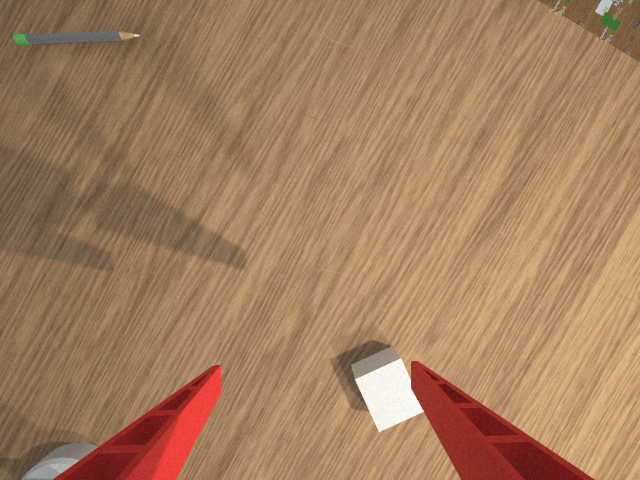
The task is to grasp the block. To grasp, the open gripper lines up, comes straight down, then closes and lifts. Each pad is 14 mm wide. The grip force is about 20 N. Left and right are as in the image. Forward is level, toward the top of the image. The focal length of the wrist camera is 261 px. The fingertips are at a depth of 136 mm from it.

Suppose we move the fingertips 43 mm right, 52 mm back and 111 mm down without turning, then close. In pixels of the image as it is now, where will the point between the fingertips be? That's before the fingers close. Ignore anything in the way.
(360, 365)

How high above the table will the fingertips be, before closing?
12 mm

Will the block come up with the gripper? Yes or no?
No

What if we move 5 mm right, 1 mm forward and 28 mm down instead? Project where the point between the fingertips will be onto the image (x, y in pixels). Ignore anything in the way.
(324, 350)

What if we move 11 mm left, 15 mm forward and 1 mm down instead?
(295, 347)

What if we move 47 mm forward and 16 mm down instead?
(316, 281)

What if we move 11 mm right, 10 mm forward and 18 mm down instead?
(334, 343)

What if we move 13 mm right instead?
(342, 376)

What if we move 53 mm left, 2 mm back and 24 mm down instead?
(229, 359)

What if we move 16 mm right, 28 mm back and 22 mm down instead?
(341, 400)
